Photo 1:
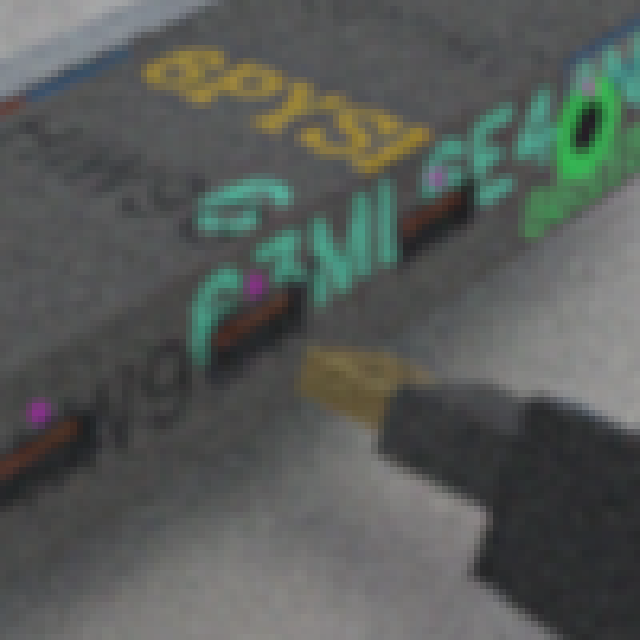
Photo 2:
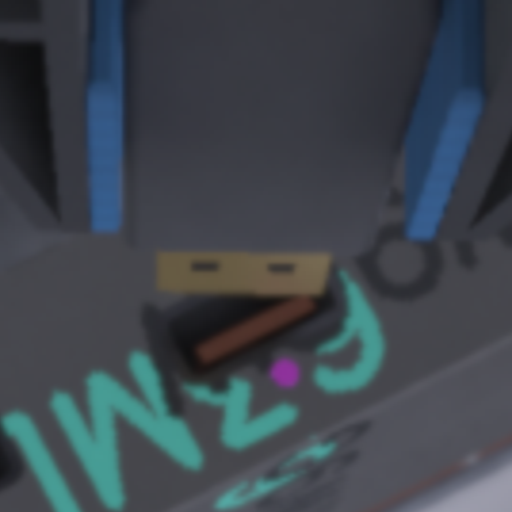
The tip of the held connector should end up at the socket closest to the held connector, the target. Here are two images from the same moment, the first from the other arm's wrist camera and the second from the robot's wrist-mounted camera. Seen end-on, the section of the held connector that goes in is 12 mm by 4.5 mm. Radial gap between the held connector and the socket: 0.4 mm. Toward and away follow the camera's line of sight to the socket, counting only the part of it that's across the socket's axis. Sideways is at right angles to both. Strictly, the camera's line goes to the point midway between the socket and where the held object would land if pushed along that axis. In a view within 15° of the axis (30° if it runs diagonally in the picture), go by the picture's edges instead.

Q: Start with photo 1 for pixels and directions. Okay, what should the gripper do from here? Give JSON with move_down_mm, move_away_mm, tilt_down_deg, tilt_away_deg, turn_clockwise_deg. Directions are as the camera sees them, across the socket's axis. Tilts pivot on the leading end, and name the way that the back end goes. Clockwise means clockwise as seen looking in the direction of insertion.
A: {"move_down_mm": 0.0, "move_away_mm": -1.4, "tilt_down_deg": 0, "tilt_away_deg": 0, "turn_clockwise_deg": -29}
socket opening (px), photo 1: [256, 330]
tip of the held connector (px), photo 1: [338, 370]
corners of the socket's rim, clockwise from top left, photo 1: [209, 336], [299, 282], [301, 325], [213, 379]
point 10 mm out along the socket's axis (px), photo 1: [329, 366]
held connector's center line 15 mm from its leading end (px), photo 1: [455, 428]
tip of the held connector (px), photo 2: [239, 264]
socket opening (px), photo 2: [251, 314]
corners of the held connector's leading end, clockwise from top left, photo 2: [157, 233], [322, 237], [322, 295], [156, 292]
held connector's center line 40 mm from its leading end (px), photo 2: [275, 12]
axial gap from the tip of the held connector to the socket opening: 10 mm
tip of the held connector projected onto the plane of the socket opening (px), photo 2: [233, 309]
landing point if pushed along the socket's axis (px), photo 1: [264, 334]
